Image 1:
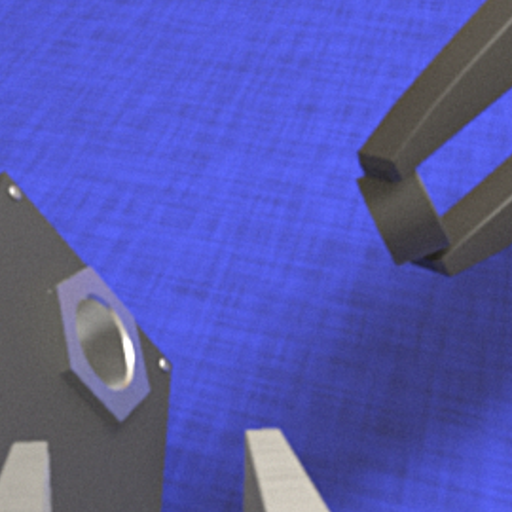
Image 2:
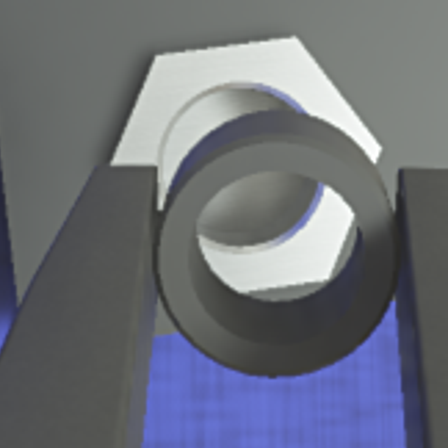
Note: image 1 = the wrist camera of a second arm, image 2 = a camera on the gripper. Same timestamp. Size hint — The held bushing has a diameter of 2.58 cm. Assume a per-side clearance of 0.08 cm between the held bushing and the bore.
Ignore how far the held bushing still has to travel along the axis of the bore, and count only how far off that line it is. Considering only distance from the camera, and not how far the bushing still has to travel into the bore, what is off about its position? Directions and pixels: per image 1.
It is too far from the camera
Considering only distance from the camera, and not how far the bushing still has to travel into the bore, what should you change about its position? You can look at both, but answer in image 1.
Move it closer to the camera
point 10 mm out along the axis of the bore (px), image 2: (245, 170)
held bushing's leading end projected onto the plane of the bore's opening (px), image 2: (238, 174)
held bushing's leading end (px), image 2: (277, 222)
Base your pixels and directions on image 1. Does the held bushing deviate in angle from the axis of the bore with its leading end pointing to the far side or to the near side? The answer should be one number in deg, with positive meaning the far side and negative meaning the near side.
-10
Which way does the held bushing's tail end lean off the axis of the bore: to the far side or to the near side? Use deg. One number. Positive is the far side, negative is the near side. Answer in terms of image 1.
+10
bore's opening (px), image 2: (242, 167)
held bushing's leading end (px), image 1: (376, 222)
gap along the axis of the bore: 88.6 mm
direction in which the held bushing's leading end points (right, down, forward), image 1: [-0.88, 0.43, 0.18]
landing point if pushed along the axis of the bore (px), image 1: (106, 339)
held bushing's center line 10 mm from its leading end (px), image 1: (410, 207)
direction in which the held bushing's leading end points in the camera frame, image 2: [-0.02, -0.08, 1.00]
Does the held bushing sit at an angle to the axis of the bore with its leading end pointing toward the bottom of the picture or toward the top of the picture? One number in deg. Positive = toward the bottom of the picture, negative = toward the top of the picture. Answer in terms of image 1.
0
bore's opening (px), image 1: (105, 340)
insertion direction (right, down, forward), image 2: [-0.09, 0.07, 0.99]
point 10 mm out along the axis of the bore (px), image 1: (132, 328)
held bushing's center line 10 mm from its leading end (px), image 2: (276, 244)
